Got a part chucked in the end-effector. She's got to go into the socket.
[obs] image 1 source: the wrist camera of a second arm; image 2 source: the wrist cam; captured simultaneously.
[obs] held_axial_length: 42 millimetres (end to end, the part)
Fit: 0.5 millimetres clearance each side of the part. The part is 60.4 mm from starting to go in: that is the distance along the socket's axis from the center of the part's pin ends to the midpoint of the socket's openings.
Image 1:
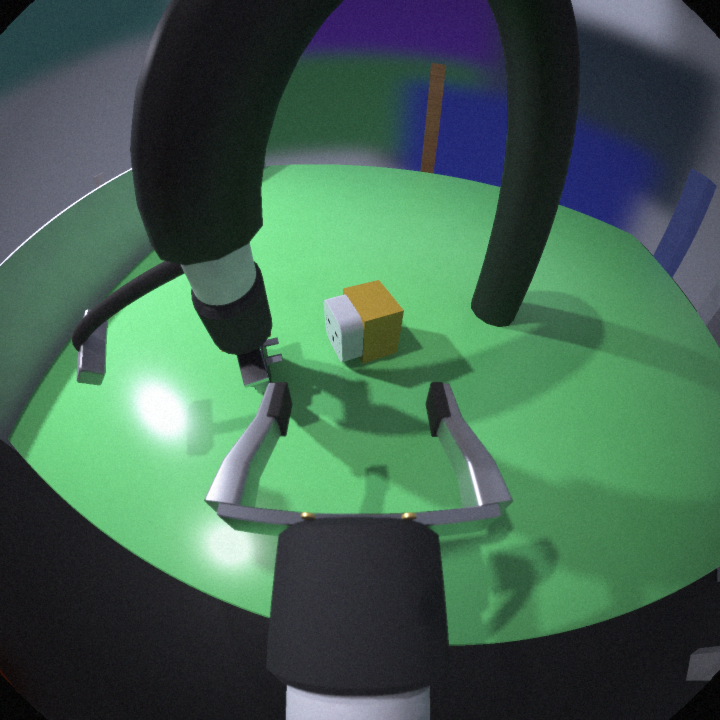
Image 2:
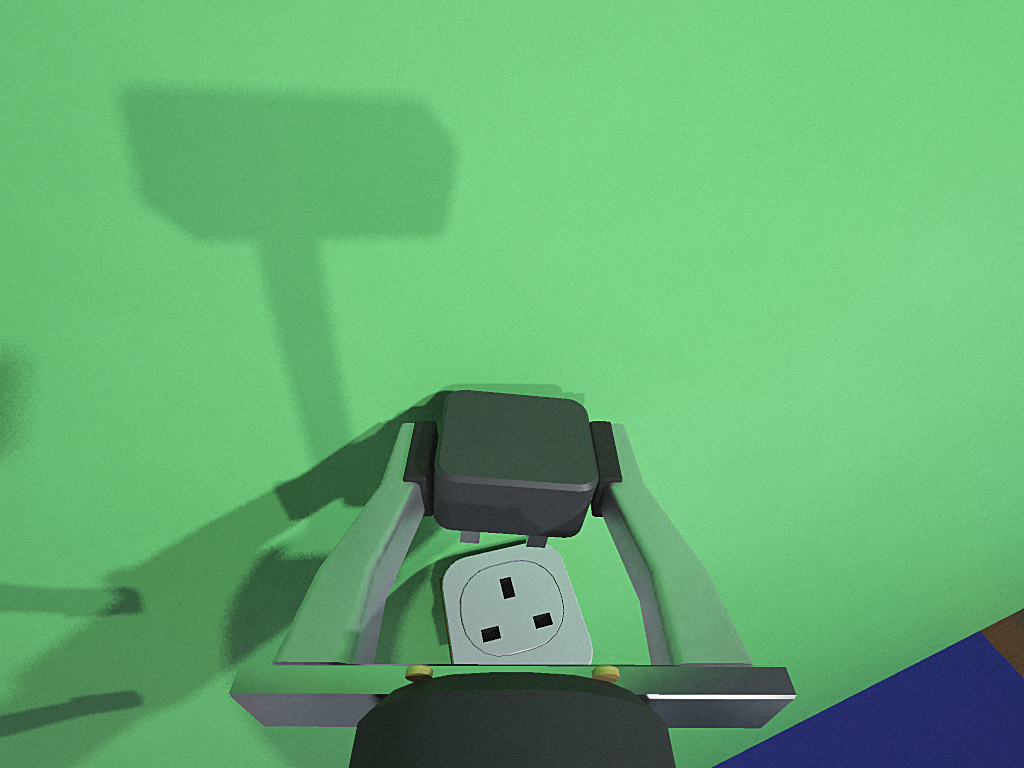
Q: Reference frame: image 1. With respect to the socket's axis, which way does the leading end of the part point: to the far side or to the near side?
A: near side
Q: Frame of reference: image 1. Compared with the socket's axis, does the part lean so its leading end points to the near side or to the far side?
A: near side
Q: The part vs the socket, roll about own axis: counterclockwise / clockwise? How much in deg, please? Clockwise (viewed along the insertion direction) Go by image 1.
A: clockwise, 14°
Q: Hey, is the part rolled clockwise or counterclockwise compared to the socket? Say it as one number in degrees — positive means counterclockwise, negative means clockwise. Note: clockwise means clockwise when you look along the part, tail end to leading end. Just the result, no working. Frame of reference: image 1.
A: -14
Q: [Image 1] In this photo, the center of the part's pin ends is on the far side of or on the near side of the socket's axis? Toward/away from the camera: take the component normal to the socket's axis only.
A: far side
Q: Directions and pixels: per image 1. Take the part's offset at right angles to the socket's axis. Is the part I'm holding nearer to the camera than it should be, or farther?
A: It's farther than it should be.
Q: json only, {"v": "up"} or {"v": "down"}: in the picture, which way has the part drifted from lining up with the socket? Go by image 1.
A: {"v": "down"}
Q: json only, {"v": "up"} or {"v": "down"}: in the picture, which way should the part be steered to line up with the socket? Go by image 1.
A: {"v": "up"}
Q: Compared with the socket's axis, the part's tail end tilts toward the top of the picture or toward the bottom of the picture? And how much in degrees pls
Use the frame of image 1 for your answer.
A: up, 5°
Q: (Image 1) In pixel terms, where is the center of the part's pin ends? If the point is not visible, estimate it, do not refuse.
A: (281, 353)
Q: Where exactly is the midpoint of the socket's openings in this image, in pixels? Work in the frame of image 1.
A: (332, 333)
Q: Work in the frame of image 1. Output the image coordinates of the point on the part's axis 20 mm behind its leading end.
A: (263, 357)
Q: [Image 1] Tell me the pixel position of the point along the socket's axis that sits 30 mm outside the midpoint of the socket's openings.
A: (307, 341)
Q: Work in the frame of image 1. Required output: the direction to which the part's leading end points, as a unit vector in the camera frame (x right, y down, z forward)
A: [0.96, -0.21, 0.20]
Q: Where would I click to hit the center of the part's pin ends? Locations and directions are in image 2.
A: (503, 516)
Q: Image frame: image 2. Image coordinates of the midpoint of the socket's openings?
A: (511, 604)
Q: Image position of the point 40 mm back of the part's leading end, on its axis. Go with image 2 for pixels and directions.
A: (517, 437)
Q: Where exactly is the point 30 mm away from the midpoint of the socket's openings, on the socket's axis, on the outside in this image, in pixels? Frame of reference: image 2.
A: (511, 569)
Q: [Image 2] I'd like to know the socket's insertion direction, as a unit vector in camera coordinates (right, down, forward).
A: [0.00, 0.76, 0.65]
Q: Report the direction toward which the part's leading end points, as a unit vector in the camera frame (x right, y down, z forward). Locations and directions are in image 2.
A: [-0.12, 0.77, 0.62]
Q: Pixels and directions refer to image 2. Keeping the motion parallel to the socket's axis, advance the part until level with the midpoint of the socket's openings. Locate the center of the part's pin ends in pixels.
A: (504, 596)
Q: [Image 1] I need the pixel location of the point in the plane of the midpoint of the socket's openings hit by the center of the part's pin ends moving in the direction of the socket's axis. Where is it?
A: (333, 337)
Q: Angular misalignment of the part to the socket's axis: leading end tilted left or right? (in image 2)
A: left
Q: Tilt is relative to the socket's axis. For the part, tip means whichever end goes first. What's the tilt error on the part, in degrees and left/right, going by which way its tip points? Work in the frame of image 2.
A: 7° left
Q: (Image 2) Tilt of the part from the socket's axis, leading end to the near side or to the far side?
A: near side
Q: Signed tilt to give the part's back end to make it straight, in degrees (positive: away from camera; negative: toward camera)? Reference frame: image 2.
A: -2°
